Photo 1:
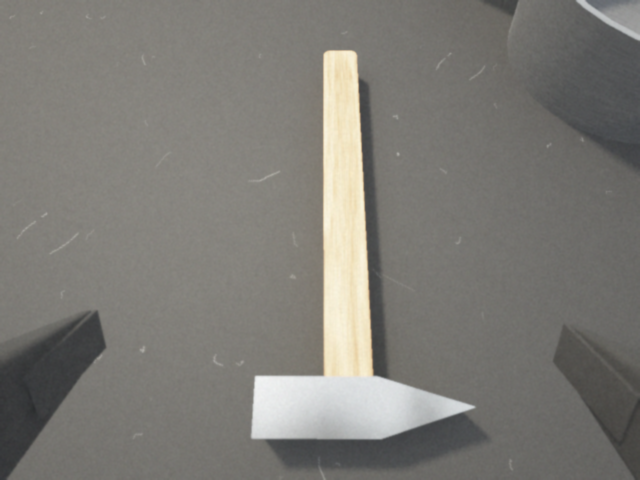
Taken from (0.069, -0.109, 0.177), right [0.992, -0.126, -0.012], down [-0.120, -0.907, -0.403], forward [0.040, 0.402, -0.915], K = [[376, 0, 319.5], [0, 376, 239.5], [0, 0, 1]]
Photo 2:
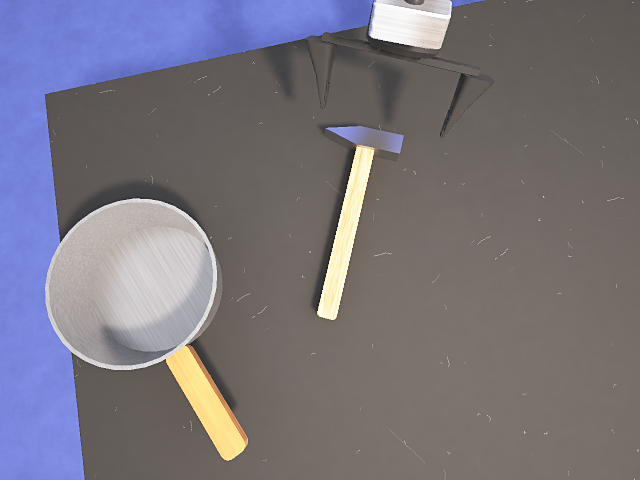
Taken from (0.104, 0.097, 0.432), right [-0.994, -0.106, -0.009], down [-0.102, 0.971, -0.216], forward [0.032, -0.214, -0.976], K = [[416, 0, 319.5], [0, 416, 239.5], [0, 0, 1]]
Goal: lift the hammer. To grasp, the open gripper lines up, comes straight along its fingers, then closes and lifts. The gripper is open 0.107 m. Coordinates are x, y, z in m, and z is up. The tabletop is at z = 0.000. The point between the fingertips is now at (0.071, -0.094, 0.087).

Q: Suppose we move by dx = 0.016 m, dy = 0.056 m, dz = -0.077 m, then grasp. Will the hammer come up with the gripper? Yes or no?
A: Yes
